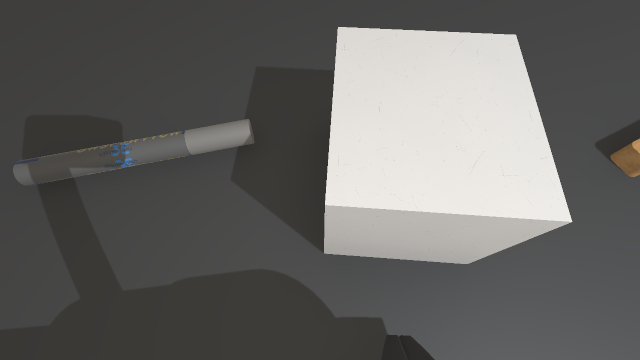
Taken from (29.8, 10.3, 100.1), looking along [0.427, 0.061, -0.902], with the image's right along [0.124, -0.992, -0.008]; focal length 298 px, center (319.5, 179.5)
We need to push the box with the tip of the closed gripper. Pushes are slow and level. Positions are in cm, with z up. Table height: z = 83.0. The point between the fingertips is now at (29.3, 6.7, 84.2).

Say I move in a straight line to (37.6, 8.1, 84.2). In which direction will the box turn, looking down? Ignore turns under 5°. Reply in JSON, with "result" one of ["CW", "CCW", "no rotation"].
{"result": "CW"}
